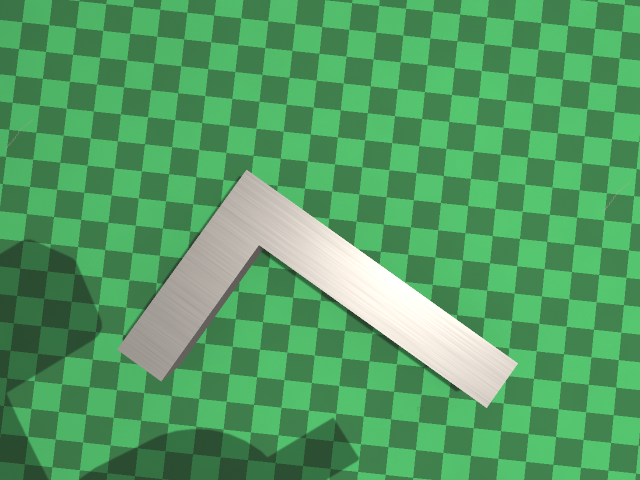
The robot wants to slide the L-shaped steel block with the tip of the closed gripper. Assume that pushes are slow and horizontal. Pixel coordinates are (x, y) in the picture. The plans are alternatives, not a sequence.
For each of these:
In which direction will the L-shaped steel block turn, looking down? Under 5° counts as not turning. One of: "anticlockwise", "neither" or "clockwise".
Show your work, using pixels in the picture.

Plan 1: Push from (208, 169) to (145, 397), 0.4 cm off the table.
Center of mass: (307, 288)
Looking along the push, its line passes 6.1 cm right of the center of mass.
Pushing on the right turns it counterclockwise.
Answer: anticlockwise

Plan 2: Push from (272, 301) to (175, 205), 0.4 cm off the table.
Center of mass: (307, 288)
Looking along the push, its line passes 1.7 cm left of the center of mass.
Pushing on the left turns it clockwise.
Answer: clockwise
